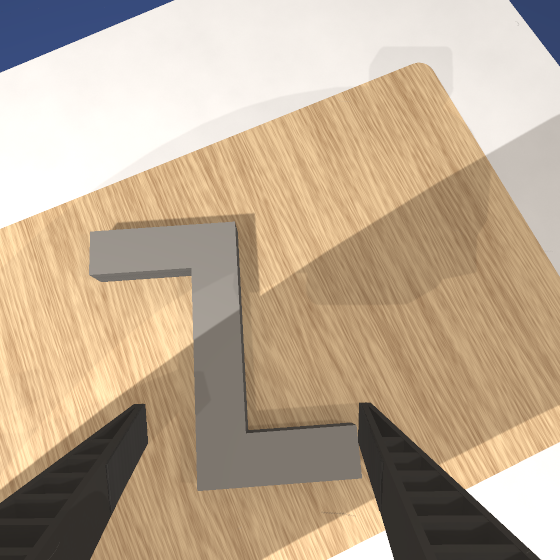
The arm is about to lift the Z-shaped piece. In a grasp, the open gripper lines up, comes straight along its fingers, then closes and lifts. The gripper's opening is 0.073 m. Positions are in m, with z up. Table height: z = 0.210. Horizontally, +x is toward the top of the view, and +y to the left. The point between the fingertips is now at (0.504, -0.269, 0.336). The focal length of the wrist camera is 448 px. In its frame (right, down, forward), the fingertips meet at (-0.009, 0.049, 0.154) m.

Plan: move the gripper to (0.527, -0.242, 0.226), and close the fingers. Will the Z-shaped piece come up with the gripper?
Yes

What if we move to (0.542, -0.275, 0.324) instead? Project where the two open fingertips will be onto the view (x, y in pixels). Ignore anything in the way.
(177, 319) and (364, 318)

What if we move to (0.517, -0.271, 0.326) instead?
(164, 383) and (358, 382)
